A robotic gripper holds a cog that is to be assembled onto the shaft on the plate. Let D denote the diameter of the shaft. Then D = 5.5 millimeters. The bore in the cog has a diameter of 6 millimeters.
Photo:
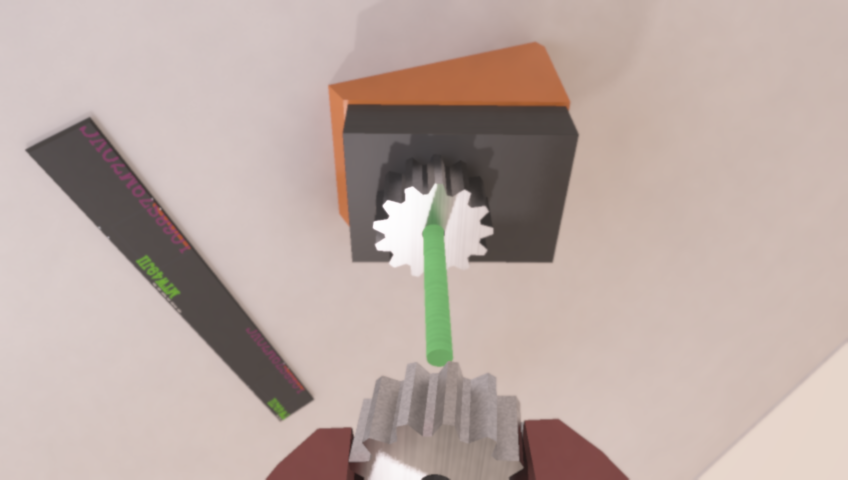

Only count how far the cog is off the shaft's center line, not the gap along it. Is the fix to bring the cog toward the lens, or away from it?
Toward the lens, 1.5 mm.

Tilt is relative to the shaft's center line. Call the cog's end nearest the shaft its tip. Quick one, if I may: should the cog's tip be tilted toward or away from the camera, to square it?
Toward

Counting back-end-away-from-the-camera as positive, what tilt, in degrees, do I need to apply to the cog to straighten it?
7 degrees

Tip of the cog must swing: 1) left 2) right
1
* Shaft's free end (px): (439, 358)
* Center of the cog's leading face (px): (442, 420)
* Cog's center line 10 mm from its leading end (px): (438, 466)
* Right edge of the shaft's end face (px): (453, 357)
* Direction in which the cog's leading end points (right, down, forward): [0.10, -0.53, 0.84]
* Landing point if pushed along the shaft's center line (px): (439, 362)
